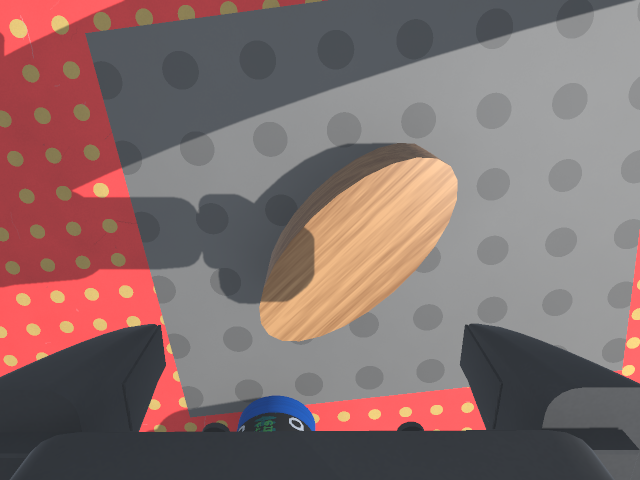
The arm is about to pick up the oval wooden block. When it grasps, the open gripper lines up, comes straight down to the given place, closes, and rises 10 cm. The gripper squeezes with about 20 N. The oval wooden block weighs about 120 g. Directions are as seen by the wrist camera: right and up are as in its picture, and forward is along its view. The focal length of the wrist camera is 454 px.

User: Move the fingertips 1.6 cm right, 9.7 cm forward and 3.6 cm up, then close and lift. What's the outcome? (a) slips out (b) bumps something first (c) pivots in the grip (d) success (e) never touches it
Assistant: d

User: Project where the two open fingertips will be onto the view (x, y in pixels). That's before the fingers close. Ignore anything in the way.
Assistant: (263, 226) and (434, 227)
